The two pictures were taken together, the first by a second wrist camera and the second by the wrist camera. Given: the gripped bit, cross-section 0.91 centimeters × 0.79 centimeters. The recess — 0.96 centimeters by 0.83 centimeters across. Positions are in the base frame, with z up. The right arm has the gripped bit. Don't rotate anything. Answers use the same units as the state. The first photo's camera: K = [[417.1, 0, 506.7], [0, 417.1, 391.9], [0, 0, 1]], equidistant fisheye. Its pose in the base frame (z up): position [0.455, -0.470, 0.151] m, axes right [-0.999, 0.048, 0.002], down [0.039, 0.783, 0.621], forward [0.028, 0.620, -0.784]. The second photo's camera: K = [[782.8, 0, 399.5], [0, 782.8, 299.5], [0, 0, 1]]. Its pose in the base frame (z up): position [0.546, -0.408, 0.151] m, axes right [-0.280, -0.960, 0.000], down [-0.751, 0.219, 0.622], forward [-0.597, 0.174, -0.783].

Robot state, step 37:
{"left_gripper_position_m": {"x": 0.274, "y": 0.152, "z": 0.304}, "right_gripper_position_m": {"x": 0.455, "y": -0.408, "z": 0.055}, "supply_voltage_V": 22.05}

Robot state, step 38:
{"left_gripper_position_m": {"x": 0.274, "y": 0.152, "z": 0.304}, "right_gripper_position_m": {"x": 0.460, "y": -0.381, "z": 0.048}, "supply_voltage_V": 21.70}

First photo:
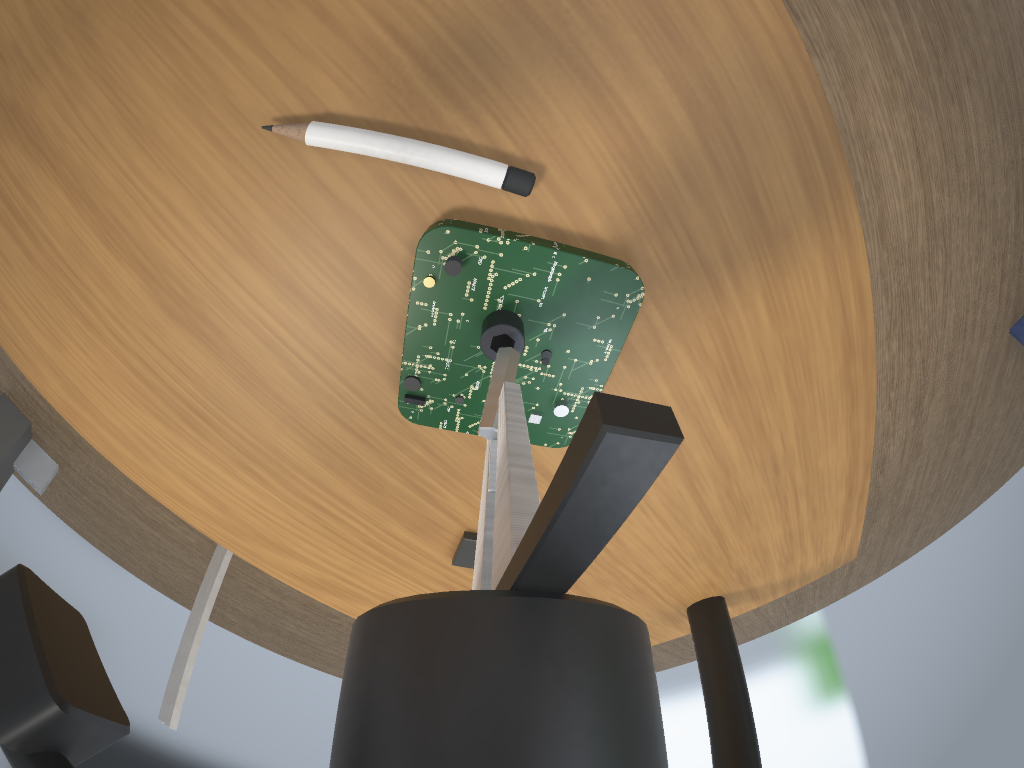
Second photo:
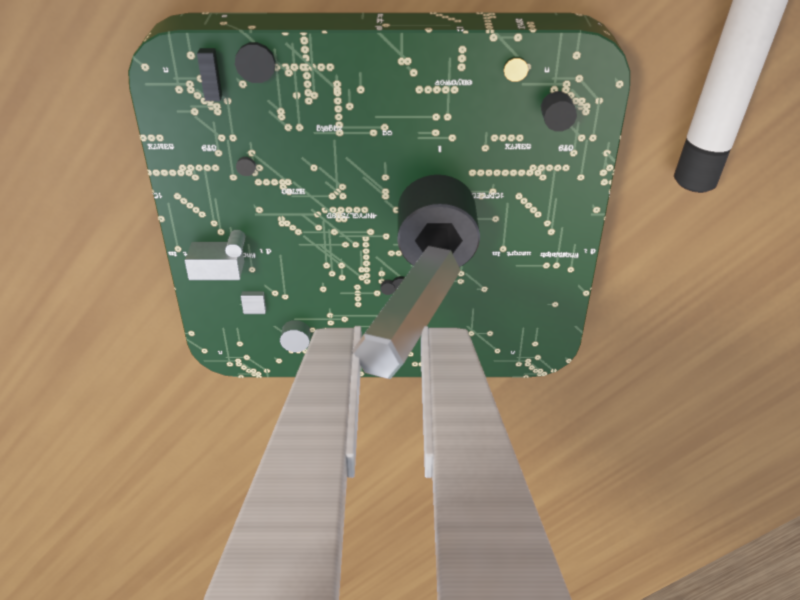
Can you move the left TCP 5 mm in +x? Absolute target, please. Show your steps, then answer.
Now at {"x": 0.274, "y": 0.152, "z": 0.304}
Move by {"x": 0.005, "y": 0.000, "z": 0.000}
x: 0.274 + 0.005 = 0.279
y: 0.152 + 0.000 = 0.152
z: 0.304 + 0.000 = 0.304
Answer: {"x": 0.279, "y": 0.152, "z": 0.304}
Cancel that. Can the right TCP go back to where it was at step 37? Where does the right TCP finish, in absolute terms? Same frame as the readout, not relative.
{"x": 0.455, "y": -0.408, "z": 0.055}
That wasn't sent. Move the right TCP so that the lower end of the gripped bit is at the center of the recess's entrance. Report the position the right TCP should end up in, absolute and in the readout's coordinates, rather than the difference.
{"x": 0.462, "y": -0.382, "z": 0.043}
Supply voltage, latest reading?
21.70 V
